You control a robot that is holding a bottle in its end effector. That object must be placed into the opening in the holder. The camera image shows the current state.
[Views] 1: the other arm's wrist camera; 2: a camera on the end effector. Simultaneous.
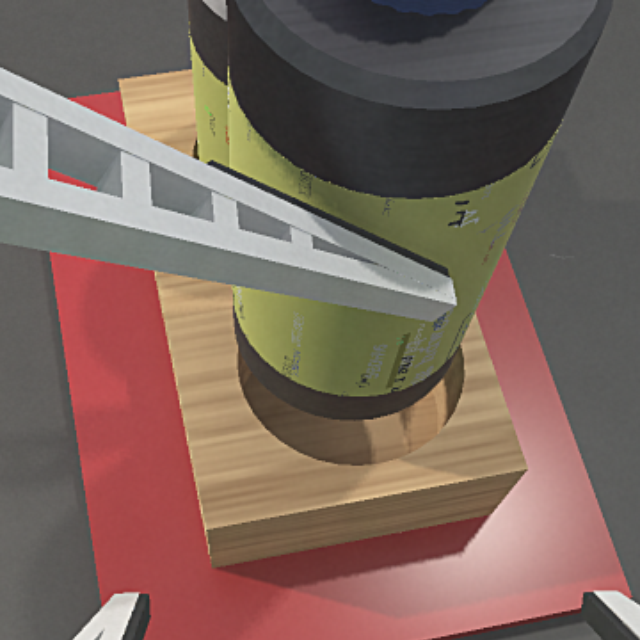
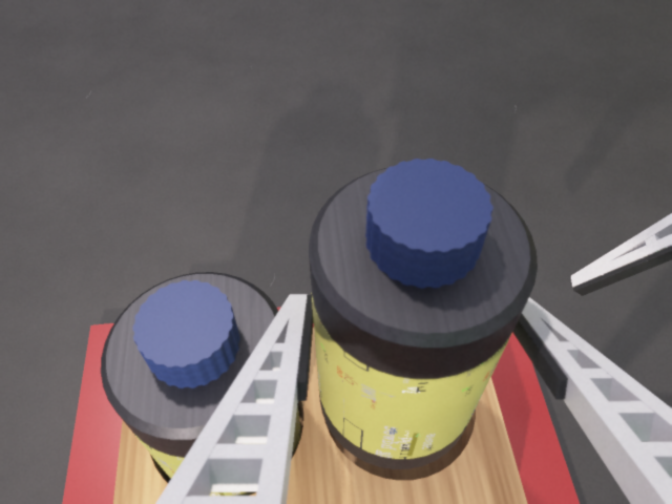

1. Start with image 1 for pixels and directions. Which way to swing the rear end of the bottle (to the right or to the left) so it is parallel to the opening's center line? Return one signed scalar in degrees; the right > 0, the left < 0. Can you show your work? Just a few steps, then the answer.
Lower end at (345, 324)
50 mm back along its center line: (382, 143)
If it were straight, that would be at (381, 144)
The difference has a component of 1.1 px to the right
At about 6.33 px/mm, that's 1.1 / 6.33 = 0.2 mm
Its rear end leans asin(0.2 / 50) = 0° that way
Final answer: 0

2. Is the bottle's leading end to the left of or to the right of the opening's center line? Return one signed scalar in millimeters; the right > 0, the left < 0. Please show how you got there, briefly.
Lower end at (345, 324), opening at (351, 361)
Gap along the axis ≈ 11.3 mm
Pushed straight in, it lands at (339, 352)
Its miss has a component of 12.7 px to the left
Scale that way ≈ 4.38 px/mm
Offset = 12.7 / 4.38 = 2.9 mm
Final answer: -2.9

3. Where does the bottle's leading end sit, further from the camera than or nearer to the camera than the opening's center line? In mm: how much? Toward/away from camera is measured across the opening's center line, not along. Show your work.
Image 1: lower end at (345, 324), opening at (351, 361)
Image 2: lower end at (394, 394), opening at (398, 401)
Let g be the gap along the axis, d the offset away from image 1's camera, and s the offset to the right in image 1
s ≈ -2.9 mm
In image 1 it looks 7.3 mm out along the axis: 0.53 g + 0.85 d + 0.01 s = 7.3
In image 2 it looks -1.8 mm across the axis (right is positive): -1.0 d + 0.05 s = -1.8
Solving: g = 11.2 mm, d = 1.7 mm
Final answer: Further, 1.7 mm
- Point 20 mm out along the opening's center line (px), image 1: (362, 309)
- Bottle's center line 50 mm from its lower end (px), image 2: (408, 315)
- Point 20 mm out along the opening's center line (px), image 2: (403, 376)
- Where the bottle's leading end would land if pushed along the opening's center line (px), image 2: (391, 407)

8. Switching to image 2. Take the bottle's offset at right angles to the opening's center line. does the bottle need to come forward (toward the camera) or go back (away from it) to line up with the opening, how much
back, 2.8 mm
